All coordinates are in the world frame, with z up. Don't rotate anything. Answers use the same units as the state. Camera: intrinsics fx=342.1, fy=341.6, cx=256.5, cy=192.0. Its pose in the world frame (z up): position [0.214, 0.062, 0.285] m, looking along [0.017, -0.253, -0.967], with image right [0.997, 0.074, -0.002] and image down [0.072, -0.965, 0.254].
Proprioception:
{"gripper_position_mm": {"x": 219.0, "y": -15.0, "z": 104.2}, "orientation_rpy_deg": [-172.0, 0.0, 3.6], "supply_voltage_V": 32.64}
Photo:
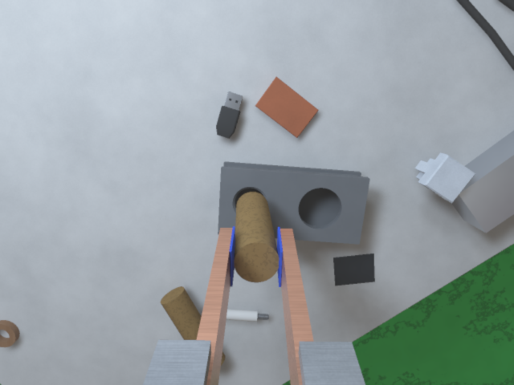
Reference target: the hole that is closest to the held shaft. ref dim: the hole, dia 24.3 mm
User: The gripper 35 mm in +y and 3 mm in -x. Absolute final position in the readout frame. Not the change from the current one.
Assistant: {"x": 216.0, "y": 20.0, "z": 104.2}
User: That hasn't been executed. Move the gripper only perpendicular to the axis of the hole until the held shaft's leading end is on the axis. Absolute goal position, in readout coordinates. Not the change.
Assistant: {"x": 217.2, "y": -16.8, "z": 104.2}
